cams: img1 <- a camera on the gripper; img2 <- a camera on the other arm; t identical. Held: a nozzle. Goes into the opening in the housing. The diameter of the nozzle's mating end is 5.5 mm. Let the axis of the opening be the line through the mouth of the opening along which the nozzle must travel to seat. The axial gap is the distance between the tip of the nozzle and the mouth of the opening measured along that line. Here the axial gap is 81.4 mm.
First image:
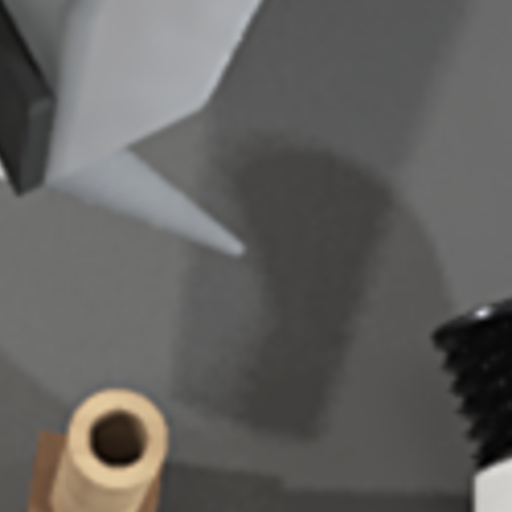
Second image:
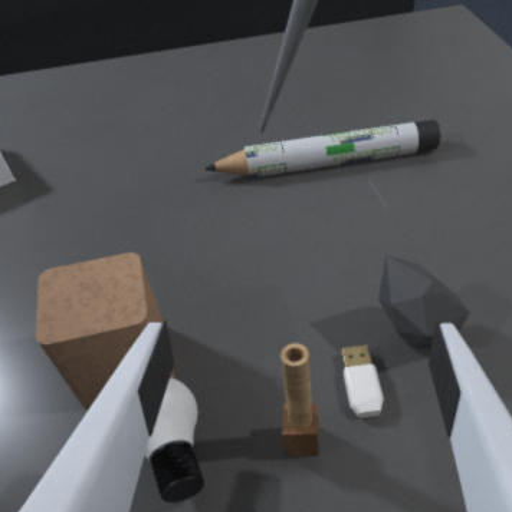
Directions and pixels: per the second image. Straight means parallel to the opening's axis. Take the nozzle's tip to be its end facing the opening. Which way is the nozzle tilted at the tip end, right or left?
Left
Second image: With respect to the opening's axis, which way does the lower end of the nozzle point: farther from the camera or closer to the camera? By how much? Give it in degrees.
Closer, 3 degrees
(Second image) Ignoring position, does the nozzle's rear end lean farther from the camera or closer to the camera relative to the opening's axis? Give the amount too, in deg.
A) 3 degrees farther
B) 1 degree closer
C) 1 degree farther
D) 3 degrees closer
A
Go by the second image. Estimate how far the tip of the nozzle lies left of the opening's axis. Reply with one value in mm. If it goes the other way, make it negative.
3.0
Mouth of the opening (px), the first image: [117, 438]
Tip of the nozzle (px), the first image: [235, 248]
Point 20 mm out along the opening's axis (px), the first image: [131, 402]
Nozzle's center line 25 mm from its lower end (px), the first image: [108, 175]
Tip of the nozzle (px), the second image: [261, 131]
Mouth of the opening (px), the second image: [294, 354]
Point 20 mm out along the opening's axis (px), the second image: [291, 315]
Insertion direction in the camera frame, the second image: [0.03, 0.61, 0.79]
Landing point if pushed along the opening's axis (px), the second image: [285, 355]
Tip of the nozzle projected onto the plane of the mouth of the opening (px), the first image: [148, 440]
